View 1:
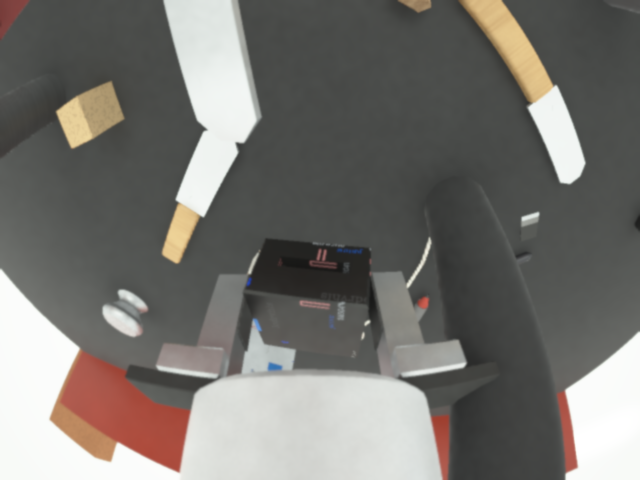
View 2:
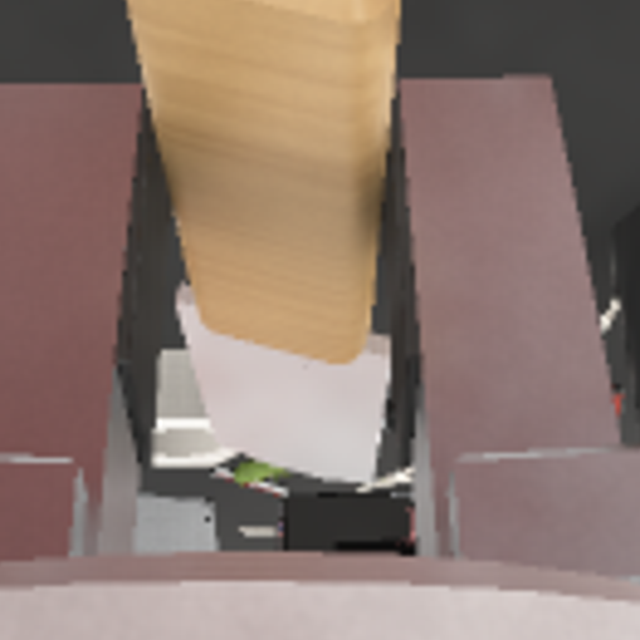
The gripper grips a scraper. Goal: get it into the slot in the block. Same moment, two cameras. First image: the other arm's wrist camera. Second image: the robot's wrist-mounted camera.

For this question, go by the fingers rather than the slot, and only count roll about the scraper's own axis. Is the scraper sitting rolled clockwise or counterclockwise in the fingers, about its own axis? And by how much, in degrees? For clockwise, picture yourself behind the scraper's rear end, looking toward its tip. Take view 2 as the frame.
Clockwise, 16.4 degrees
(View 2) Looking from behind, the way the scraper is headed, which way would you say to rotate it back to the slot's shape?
Counterclockwise.
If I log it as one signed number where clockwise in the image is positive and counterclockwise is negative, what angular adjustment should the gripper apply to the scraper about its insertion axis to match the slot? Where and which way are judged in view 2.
-18.3°
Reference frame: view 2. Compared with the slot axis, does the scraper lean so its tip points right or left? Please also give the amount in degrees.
Right, 2.0 degrees
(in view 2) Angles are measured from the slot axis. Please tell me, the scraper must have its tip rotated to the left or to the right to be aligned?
To the left.
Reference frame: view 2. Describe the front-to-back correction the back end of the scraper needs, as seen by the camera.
Leaning away from the camera
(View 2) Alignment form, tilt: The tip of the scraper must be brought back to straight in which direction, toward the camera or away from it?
The tip must be brought back 5.5° toward the camera.
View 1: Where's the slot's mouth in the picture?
(313, 264)
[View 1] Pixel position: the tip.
(232, 140)
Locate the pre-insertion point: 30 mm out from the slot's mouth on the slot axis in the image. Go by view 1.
(310, 203)
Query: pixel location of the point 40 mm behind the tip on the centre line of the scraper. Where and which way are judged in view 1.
(200, 19)
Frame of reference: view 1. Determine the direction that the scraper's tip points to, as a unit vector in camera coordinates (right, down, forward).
[0.10, 0.68, 0.72]
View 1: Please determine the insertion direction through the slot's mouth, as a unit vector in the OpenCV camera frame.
[0.02, 0.73, 0.68]
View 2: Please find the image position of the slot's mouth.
(408, 551)
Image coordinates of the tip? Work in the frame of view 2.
(295, 468)
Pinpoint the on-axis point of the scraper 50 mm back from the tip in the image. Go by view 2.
(289, 381)
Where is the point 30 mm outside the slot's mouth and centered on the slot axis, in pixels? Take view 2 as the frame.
(427, 510)
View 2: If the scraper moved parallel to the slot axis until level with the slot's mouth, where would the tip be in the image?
(284, 545)
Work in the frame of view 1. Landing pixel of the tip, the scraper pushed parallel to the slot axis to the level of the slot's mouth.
(257, 254)
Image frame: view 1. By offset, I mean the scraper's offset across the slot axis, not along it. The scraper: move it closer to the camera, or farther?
Closer
